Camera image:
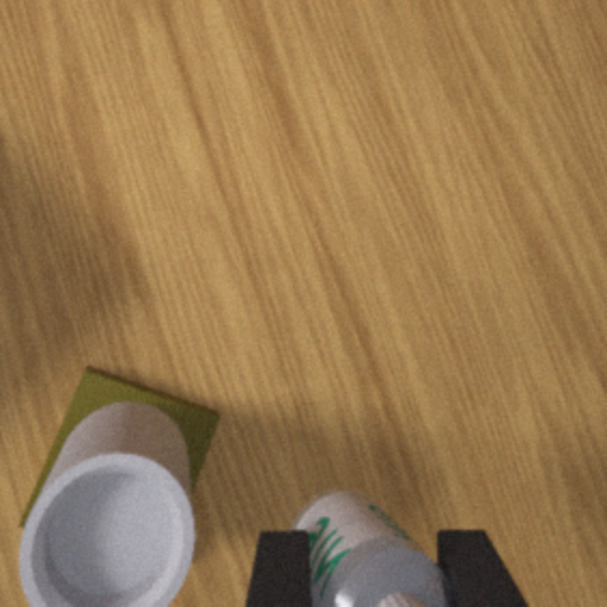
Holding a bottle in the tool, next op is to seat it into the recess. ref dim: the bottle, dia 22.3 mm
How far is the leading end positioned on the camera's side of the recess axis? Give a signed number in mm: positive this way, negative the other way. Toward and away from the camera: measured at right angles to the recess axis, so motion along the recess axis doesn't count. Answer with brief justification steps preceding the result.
Leading end at (335, 542), recess at (109, 545)
Gap along the axis ≈ 7.6 mm
Pushed straight in, it lands at (327, 527)
Its miss has a component of 51.8 px farther from the camera
Scale that way ≈ 5.09 px/mm
Offset = 51.8 / 5.09 = 10.2 mm
Answer: -10.2
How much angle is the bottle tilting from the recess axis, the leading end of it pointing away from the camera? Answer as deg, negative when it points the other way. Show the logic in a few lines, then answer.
If it were straight, the bottle would be seen about 26° from end-on
It's seen about 26° from end-on
Its tail end leans 26 - 26 = 0°
Answer: 0
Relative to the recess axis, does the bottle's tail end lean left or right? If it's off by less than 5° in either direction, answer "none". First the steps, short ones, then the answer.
Leading end at (335, 542)
20 mm back along its center line: (367, 587)
If it were straight, that would be at (361, 590)
The difference has a component of 6.8 px right
At about 5.51 px/mm, that's 6.8 / 5.51 = 1.2 mm
Its tail end leans asin(1.2 / 20) = 3° that way, so its leading end points left
Answer: none
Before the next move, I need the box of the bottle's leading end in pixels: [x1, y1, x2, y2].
[293, 494, 376, 592]
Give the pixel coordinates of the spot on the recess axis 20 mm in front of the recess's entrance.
(99, 594)
